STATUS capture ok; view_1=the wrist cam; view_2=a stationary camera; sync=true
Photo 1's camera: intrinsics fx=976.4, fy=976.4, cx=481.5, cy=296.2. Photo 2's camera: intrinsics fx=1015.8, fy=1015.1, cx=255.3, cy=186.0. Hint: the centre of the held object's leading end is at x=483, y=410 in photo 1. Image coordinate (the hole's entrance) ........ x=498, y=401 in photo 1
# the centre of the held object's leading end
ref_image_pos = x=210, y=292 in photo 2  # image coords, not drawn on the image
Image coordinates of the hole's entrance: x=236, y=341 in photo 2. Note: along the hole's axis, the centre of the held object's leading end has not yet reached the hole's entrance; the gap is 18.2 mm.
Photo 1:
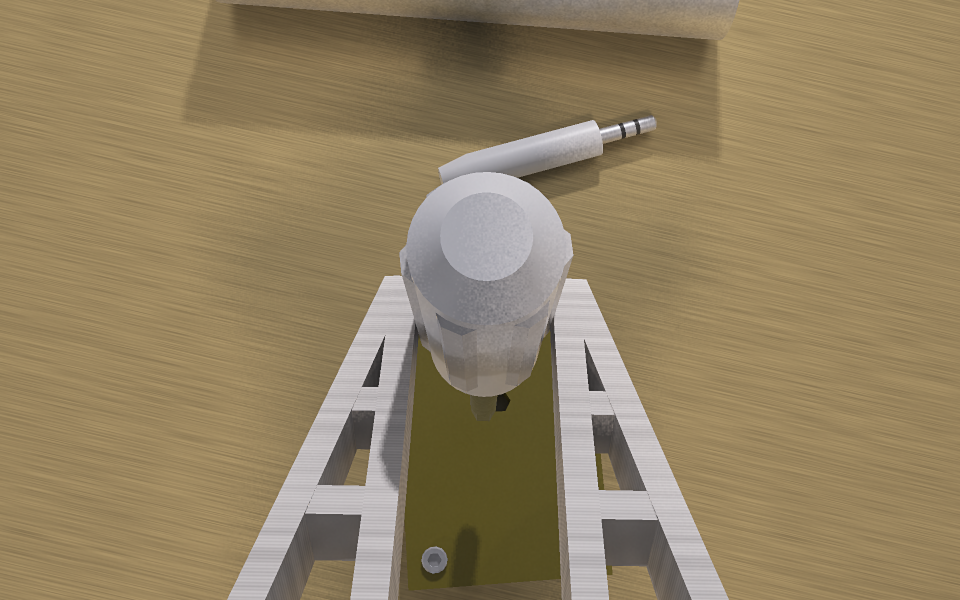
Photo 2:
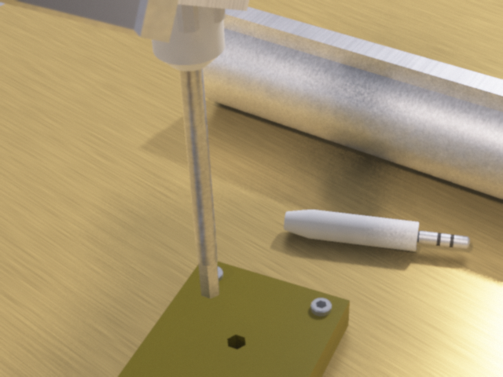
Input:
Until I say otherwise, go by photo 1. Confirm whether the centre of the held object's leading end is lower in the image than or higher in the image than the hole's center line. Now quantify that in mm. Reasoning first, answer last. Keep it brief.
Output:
Leading end at x=483, y=410, hole at x=498, y=401
Gap along the axis ≈ 18.2 mm
Pushed straight in, it lands at x=480, y=420
Its miss has a component of 19.6 px down in the image
Scale that way ≈ 4.86 px/mm
Offset = 19.6 / 4.86 = 4.0 mm
Answer: lower, 4.0 mm
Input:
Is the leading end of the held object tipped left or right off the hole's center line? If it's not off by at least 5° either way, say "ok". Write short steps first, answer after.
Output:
Leading end at x=483, y=410
50 mm back along its center line: x=484, y=361
If it were straight, that would be at x=496, y=369
The difference has a component of 12.3 px left
At about 7.27 px/mm, that's 12.3 / 7.27 = 1.7 mm
Its top leans asin(1.7 / 50) = 2° that way, so its leading end points right
Answer: ok
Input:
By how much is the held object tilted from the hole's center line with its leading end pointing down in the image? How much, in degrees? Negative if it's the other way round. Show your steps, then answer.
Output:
Leading end at x=483, y=410
50 mm back along its center line: x=484, y=361
If it were straight, that would be at x=496, y=369
The difference has a component of 8.2 px up in the image
At about 7.2 px/mm, that's 8.2 / 7.2 = 1.1 mm
Its top leans asin(1.1 / 50) = 1° that way, so its leading end points down in the image
Answer: 1
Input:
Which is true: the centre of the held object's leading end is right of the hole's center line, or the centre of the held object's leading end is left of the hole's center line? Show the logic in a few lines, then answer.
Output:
Leading end at x=483, y=410, hole at x=498, y=401
Gap along the axis ≈ 18.2 mm
Pushed straight in, it lands at x=480, y=420
Its miss has a component of 18.7 px left
Scale that way ≈ 4.85 px/mm
Offset = 18.7 / 4.85 = 3.9 mm
Answer: left
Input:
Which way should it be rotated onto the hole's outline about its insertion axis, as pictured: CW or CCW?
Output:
CCW
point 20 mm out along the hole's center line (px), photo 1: x=504, y=387
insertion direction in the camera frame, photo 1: [-0.03, 0.23, 0.97]
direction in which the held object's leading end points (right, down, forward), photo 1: [0.00, 0.25, 0.97]
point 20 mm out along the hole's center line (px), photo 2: x=233, y=281
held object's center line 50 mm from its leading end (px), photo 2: x=193, y=104
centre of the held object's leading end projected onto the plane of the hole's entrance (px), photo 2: x=214, y=347
